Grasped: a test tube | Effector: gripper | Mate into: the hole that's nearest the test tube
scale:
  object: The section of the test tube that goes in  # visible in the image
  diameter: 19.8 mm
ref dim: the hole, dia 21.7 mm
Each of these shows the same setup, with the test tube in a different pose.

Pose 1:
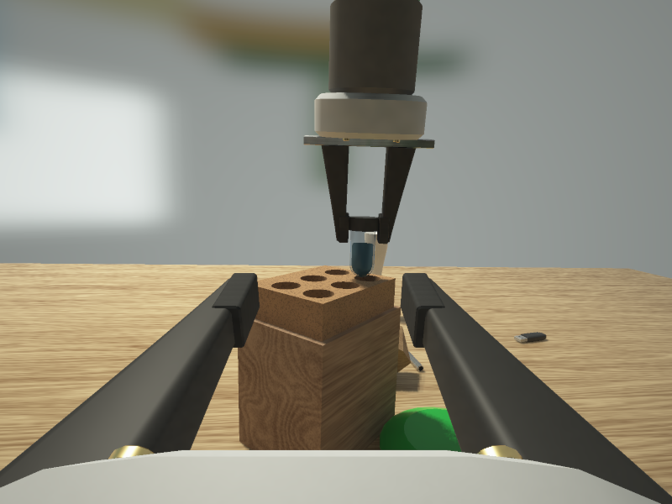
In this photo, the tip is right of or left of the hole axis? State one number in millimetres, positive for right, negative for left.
-5
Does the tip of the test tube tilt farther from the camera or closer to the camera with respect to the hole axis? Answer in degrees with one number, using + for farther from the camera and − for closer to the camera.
0
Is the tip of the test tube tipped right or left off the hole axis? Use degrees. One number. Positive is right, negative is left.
0

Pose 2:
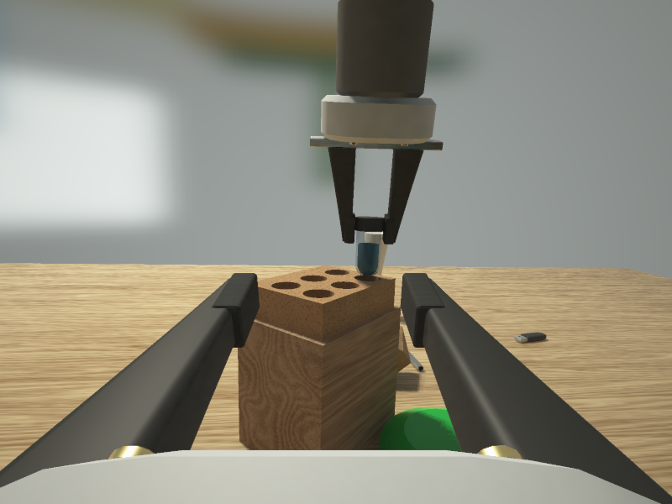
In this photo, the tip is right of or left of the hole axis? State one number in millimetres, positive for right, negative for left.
0
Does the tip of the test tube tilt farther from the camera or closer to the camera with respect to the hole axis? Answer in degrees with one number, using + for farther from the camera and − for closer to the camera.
0
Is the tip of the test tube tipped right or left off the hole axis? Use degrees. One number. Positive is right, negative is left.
0

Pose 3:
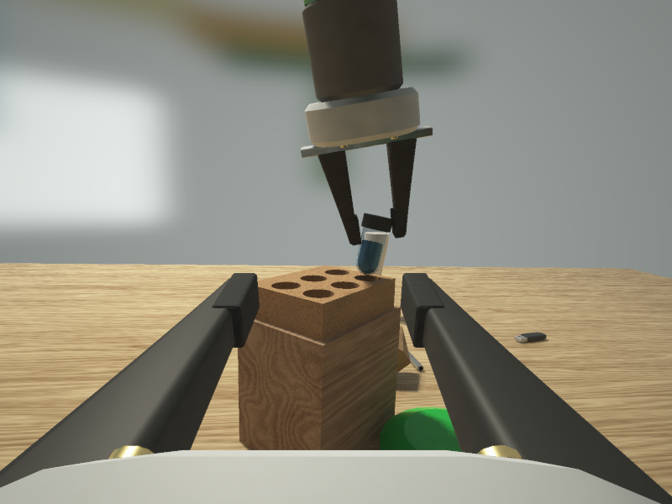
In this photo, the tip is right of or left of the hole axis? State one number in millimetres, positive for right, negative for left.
-2
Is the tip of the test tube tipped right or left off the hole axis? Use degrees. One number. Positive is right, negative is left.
-10

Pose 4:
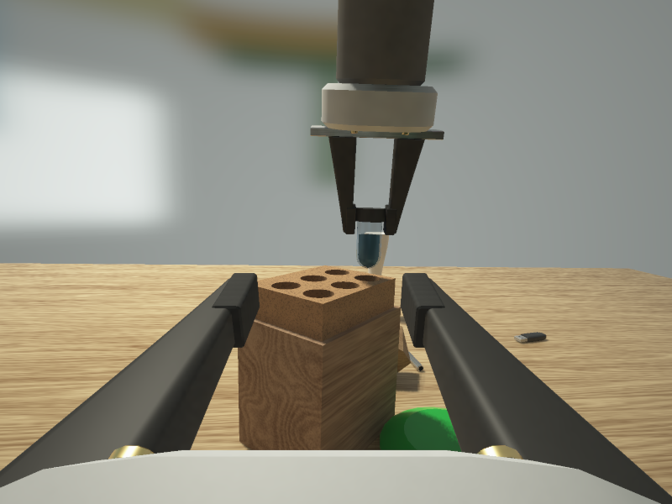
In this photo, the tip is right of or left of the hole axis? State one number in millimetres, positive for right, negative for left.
0
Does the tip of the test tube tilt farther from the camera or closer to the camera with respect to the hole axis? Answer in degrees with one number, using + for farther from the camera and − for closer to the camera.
0
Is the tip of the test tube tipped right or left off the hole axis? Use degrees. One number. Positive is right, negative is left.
0

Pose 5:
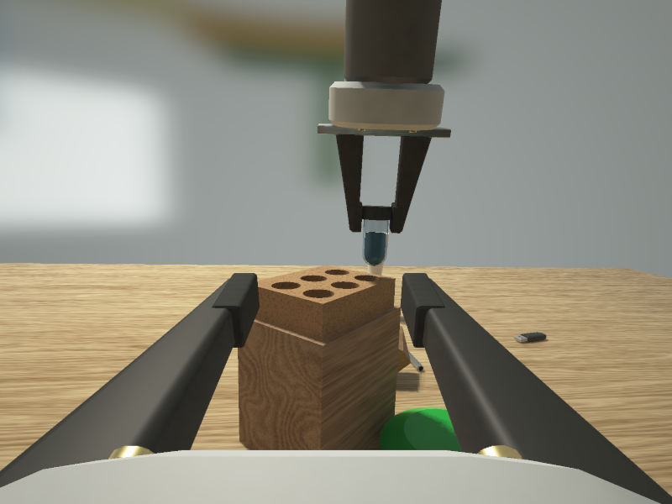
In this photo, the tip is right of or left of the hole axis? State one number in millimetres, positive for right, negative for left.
5
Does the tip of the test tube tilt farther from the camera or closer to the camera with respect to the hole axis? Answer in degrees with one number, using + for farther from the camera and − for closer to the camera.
0
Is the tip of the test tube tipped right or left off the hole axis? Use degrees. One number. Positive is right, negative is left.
0
